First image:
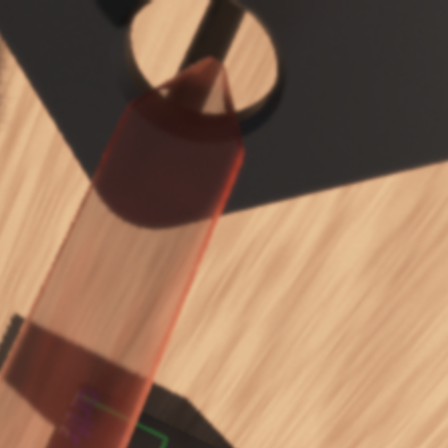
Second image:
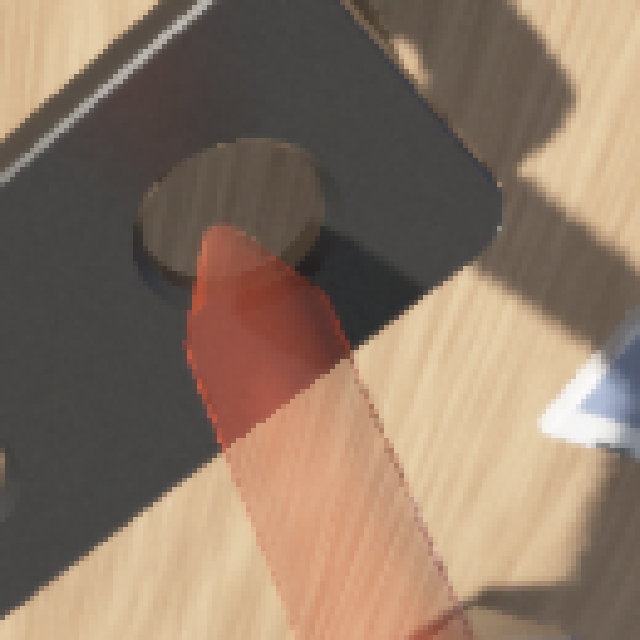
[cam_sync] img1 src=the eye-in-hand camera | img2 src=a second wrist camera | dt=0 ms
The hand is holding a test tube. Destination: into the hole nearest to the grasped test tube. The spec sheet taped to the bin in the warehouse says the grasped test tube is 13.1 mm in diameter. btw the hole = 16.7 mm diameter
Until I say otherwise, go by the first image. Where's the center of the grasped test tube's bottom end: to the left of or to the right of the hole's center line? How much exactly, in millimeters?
right, 2 mm
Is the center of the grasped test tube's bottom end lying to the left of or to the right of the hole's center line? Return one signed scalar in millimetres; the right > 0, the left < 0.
2
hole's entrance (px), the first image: (196, 68)
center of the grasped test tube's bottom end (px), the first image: (211, 71)
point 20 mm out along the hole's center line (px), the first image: (140, 192)
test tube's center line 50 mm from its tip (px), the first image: (60, 414)
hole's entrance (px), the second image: (239, 231)
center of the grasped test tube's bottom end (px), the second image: (221, 238)
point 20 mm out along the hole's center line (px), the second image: (308, 396)
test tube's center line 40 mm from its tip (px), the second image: (363, 588)
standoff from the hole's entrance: 0 mm
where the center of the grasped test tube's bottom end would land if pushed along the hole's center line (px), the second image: (220, 237)
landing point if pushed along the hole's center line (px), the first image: (212, 70)
